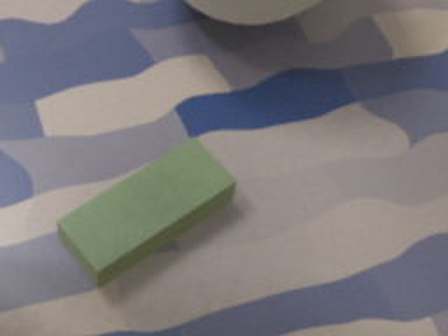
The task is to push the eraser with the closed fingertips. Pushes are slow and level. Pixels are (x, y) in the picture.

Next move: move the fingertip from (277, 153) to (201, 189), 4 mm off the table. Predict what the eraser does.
It slides along with almost no turn.
